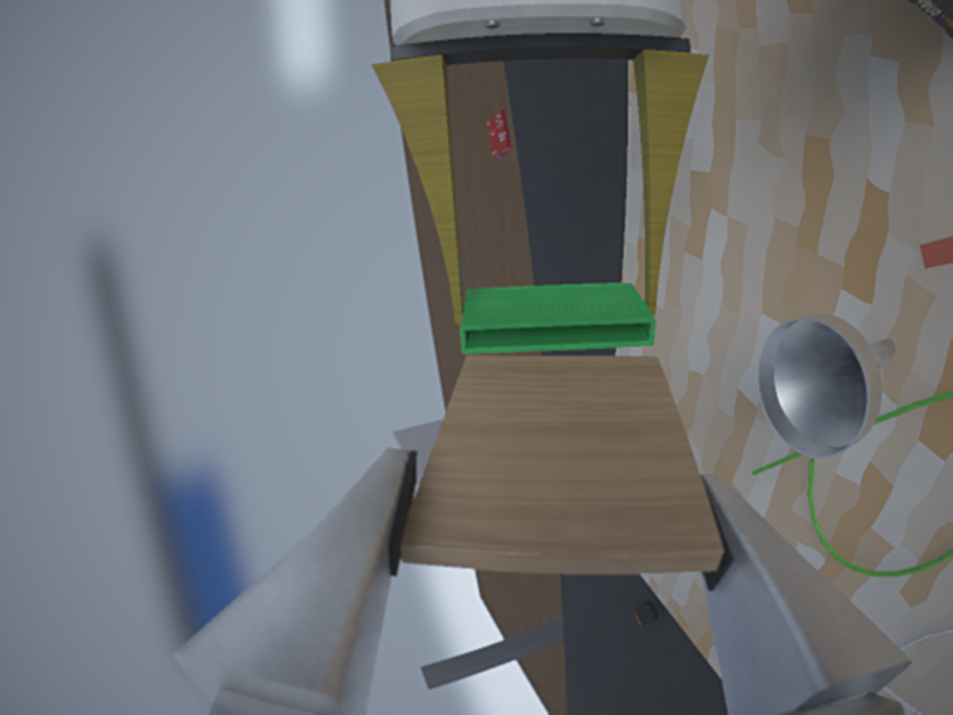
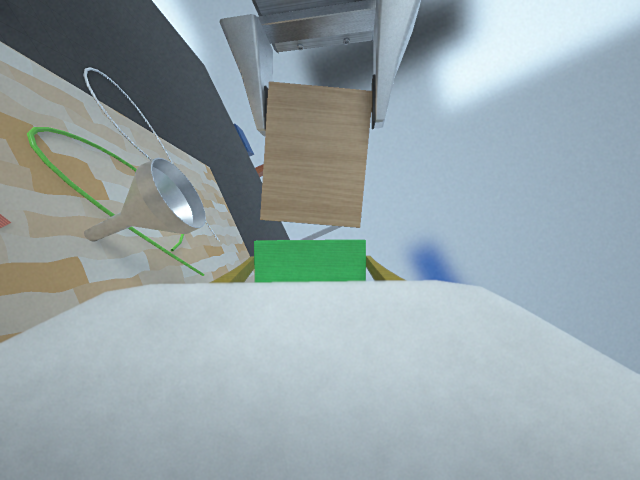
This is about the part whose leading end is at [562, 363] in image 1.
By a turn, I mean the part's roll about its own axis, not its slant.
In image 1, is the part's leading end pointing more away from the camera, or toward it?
away

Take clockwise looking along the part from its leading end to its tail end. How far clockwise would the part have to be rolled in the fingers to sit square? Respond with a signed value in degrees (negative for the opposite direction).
-9

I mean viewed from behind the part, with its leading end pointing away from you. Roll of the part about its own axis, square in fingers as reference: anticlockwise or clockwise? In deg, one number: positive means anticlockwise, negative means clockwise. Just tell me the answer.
9

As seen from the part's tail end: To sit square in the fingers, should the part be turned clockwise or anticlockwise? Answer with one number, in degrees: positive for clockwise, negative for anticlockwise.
9

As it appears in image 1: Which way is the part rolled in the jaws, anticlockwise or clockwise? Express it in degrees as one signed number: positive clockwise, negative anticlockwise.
-9
